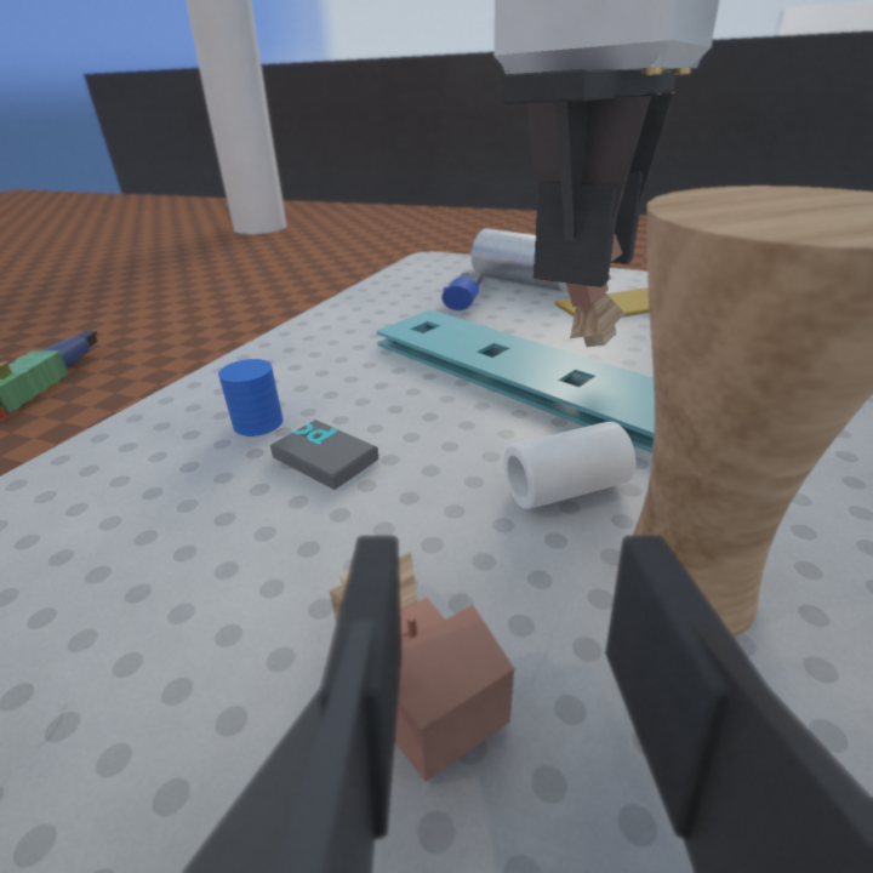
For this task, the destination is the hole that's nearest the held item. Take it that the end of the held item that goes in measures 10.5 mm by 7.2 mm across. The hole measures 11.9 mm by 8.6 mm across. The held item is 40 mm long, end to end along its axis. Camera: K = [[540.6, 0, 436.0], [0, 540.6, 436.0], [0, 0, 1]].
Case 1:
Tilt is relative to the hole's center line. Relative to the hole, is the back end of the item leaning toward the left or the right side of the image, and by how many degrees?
Toward the left side, 21 degrees
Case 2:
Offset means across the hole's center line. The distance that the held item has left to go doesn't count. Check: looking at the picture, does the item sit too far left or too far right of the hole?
Too far right
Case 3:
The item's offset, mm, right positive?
7 mm
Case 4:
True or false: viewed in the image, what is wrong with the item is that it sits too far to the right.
True
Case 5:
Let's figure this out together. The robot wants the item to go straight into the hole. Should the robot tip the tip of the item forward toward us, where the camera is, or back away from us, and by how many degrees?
Back away from us, 4 degrees.
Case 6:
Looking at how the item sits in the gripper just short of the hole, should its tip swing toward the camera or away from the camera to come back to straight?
Its tip should swing 4° away from the camera.
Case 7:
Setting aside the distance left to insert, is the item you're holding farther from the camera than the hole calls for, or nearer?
Farther
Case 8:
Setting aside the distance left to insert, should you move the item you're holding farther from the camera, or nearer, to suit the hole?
Nearer
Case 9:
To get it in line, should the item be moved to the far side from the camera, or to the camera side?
To the camera side, 5 mm.
